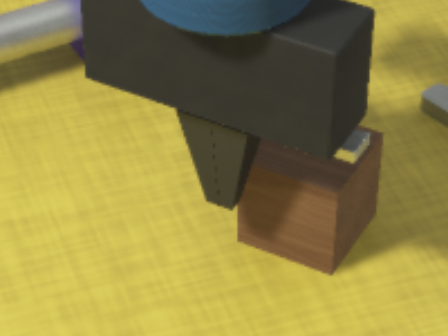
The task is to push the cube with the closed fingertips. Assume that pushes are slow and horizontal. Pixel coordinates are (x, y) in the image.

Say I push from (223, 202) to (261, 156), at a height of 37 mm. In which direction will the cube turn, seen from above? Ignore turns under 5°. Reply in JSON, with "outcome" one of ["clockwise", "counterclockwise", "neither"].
{"outcome": "clockwise"}
